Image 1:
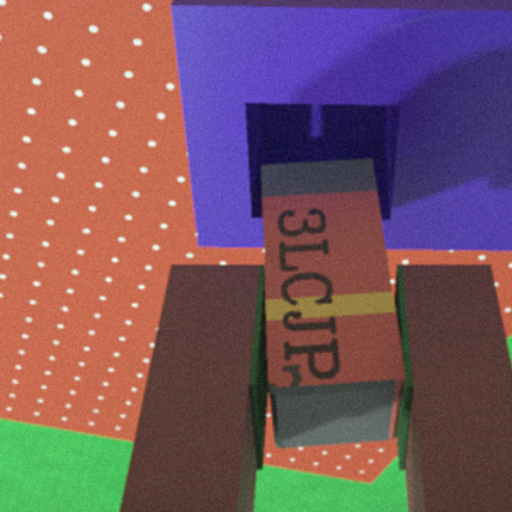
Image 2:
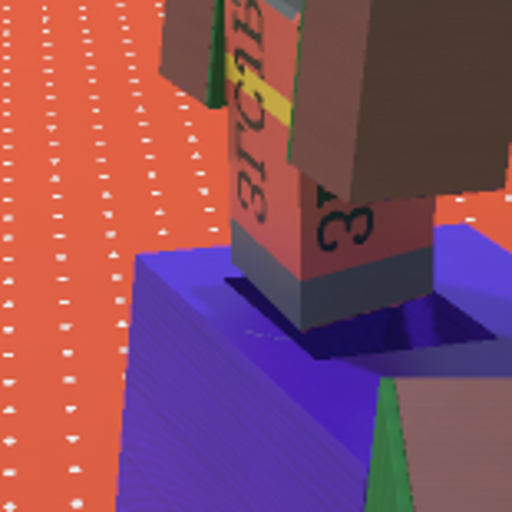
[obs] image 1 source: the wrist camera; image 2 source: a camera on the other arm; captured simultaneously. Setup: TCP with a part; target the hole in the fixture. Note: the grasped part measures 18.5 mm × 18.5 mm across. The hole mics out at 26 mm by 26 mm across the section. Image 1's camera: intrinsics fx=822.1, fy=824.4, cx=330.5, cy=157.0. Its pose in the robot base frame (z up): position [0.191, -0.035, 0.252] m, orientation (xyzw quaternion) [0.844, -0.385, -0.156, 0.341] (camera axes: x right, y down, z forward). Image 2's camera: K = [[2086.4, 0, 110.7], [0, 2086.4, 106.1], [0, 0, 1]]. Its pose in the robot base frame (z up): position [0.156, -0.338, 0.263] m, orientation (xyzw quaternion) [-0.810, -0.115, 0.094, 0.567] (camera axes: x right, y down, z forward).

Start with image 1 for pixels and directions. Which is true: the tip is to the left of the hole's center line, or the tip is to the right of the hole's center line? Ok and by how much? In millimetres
0.8 mm left
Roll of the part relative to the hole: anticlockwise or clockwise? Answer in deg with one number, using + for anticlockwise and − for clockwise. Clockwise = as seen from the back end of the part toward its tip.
1
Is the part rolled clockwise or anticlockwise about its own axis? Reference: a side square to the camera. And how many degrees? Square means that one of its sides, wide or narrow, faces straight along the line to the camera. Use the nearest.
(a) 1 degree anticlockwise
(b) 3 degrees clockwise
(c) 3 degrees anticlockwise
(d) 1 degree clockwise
b
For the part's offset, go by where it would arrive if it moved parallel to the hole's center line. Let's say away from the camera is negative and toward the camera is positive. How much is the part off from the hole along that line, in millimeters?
-3.9 mm
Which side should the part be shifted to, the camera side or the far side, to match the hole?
The camera side, 3.9 mm.
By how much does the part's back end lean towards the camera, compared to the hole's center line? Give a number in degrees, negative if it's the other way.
-9
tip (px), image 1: [316, 193]
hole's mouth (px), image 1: [321, 164]
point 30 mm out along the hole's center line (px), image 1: [320, 292]
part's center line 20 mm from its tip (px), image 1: [325, 289]
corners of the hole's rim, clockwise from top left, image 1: [244, 102], [400, 105], [390, 219], [251, 218]
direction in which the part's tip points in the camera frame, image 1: [-0.08, -0.74, 0.67]
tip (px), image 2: [330, 283]
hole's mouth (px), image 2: [357, 307]
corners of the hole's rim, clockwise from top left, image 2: [221, 278], [394, 261], [500, 338], [316, 360]
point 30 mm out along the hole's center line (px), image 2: [383, 82]
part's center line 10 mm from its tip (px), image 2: [330, 213]
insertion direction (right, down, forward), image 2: [-0.07, 0.95, 0.30]
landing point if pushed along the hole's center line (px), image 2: [327, 308]
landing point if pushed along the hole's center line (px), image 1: [317, 181]
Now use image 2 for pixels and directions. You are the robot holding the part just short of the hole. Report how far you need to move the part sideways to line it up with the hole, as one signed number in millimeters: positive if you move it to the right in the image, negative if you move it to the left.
+3.7 mm
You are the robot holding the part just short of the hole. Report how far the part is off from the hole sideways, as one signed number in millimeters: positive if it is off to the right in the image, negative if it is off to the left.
-3.7 mm
